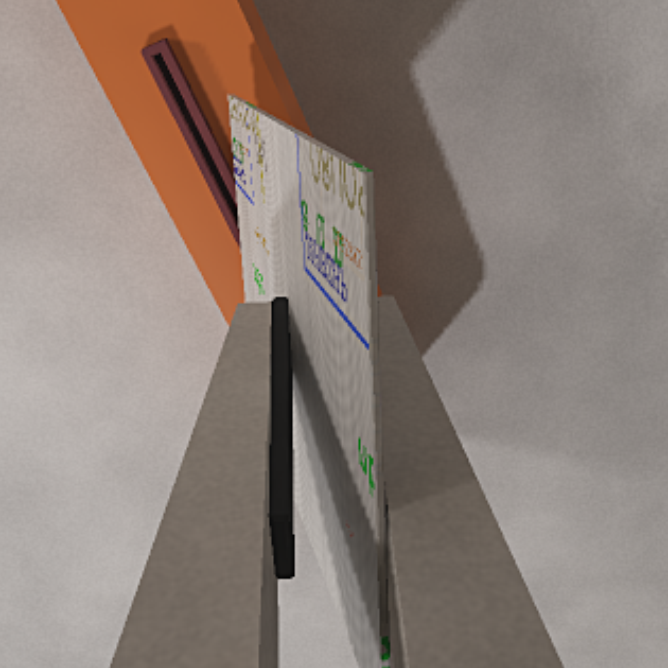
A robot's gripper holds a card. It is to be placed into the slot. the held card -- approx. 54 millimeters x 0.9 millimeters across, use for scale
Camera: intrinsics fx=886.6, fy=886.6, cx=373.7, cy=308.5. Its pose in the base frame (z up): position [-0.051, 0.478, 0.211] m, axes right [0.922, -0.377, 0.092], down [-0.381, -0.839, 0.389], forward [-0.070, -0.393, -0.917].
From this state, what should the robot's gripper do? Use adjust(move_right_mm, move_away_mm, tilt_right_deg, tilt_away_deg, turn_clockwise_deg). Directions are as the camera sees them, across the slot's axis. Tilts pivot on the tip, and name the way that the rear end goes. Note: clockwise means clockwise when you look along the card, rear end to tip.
adjust(-4.3, -6.7, -9, 7, -21)

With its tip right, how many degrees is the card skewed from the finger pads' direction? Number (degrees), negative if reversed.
-11

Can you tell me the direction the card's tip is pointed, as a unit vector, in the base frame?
[-0.20, -0.01, -0.98]

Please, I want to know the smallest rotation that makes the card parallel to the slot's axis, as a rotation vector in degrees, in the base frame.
[1, -12, 0]

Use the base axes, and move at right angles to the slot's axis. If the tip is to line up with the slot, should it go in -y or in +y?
+y

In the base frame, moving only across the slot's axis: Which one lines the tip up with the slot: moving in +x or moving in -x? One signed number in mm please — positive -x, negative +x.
0

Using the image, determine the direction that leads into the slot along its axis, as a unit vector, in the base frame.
[0.00, 0.00, -1.00]
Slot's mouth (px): x=228, y=197
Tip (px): x=243, y=251
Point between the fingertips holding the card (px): x=317, y=324
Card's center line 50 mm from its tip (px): x=298, y=345
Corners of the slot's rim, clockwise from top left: x=156, y=61, x=163, y=58, x=291, y=317, x=285, y=320
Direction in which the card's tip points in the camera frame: [-0.27, -0.29, 0.92]
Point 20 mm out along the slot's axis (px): x=220, y=232
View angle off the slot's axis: 16 degrees
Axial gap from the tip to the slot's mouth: 8 mm
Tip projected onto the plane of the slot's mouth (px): x=245, y=237
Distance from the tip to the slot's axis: 8 mm
